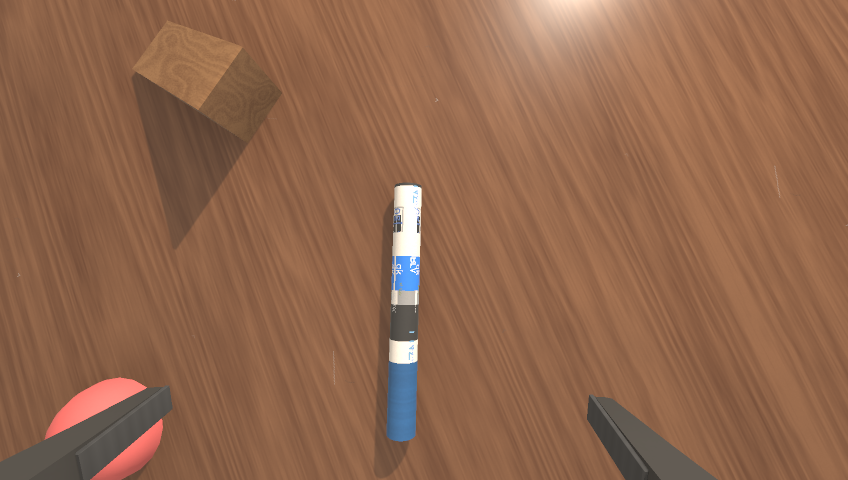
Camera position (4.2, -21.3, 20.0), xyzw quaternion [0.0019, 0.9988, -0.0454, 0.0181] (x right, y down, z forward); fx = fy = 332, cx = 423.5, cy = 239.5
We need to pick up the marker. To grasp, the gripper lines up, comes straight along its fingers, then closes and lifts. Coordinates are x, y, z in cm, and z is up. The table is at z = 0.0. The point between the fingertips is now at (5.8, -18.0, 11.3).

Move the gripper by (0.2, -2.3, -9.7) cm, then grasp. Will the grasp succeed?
No.

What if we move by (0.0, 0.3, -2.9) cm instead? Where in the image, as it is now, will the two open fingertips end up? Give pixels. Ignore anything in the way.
(237, 373) and (548, 379)

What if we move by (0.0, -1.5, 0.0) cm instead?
(175, 339) and (584, 346)
